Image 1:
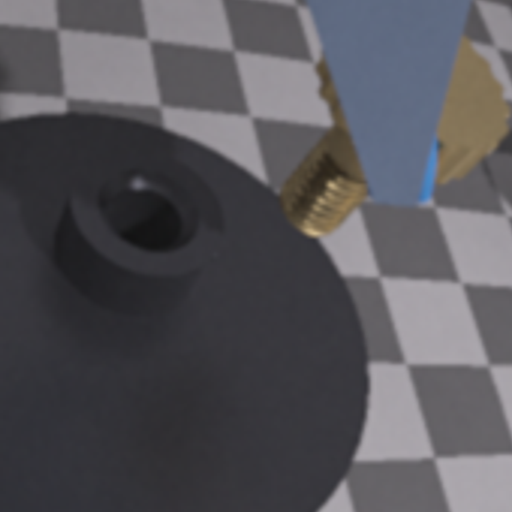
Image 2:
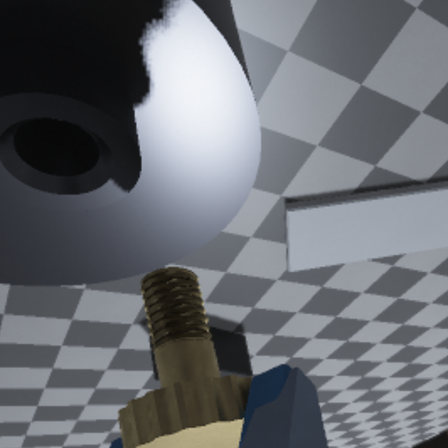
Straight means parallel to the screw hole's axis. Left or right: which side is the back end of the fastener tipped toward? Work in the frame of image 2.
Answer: Right
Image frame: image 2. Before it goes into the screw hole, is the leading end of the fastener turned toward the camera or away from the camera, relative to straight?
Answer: toward
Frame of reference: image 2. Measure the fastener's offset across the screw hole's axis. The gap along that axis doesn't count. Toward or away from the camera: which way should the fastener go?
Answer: Toward the camera
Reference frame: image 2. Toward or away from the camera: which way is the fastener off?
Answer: Away from the camera
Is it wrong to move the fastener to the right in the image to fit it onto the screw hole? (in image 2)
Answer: Yes
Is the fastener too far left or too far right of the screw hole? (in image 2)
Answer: right
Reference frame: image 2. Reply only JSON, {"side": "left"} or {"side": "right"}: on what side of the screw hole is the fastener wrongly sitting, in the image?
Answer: {"side": "right"}
